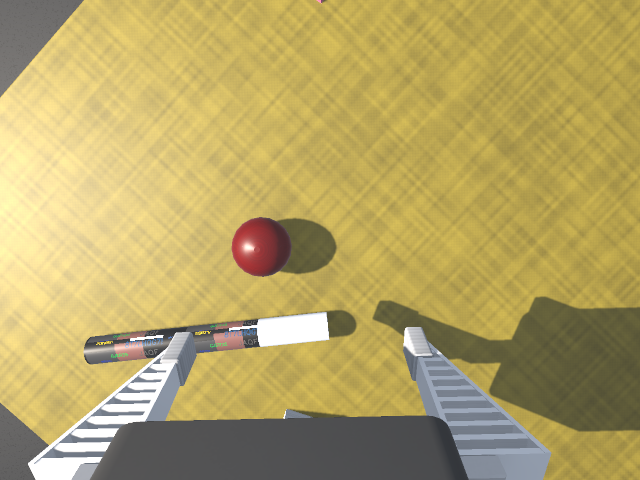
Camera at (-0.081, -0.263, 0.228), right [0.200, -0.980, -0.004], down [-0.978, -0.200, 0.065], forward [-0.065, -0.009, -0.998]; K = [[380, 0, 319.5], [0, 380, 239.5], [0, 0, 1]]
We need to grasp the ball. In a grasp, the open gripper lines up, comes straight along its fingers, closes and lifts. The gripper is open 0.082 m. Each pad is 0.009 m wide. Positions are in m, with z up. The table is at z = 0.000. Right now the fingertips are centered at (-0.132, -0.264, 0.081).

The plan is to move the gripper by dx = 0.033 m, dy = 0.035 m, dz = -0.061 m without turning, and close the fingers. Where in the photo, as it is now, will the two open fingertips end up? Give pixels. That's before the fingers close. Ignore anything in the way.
(180, 236) and (329, 232)

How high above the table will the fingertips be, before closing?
0.020 m

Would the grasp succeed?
Yes

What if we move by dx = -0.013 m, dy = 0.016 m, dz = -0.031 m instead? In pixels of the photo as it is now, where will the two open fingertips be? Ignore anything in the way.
(179, 341) and (351, 337)

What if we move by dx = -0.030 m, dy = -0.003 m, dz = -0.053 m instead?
(223, 365) and (375, 362)

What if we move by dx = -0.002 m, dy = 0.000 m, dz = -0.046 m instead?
(224, 317) and (383, 313)

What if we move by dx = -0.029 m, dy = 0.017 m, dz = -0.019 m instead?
(160, 382) and (343, 378)

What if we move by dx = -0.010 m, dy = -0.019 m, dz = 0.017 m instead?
(226, 398) and (461, 393)

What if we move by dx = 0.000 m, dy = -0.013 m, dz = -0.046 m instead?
(249, 318) and (408, 315)

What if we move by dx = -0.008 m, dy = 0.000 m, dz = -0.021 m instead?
(207, 345) and (389, 341)
